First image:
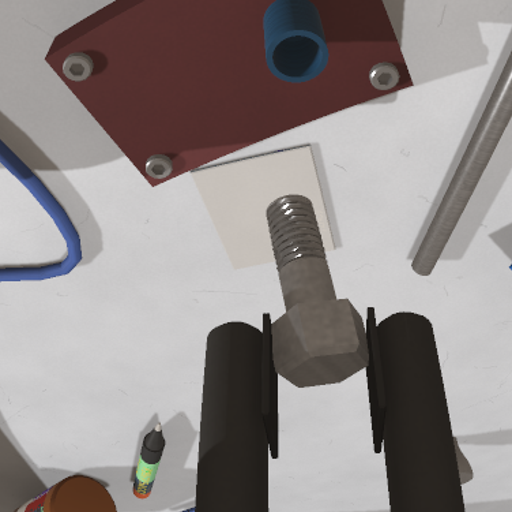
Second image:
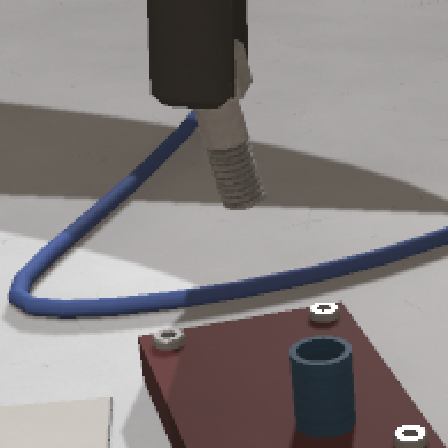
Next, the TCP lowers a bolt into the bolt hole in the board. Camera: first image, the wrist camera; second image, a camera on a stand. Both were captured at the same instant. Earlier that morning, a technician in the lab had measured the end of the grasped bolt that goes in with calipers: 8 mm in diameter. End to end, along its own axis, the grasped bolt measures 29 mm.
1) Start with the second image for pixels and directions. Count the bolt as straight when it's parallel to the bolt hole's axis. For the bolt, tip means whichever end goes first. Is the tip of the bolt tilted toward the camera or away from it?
away
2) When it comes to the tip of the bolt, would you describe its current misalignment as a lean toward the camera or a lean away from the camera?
Away
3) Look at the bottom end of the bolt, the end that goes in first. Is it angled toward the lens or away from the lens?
away
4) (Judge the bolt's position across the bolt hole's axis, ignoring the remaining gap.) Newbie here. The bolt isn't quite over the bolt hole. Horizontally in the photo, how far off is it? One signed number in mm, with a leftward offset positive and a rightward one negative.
+11 mm
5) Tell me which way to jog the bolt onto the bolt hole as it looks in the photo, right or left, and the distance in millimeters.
Right, 11 millimeters
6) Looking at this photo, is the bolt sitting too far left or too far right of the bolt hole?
It's sitting too far left.
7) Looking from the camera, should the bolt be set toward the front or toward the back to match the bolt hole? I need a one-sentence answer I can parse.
It should be set toward the front.
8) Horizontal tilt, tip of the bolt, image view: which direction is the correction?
Left
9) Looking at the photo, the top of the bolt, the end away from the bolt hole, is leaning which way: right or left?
left
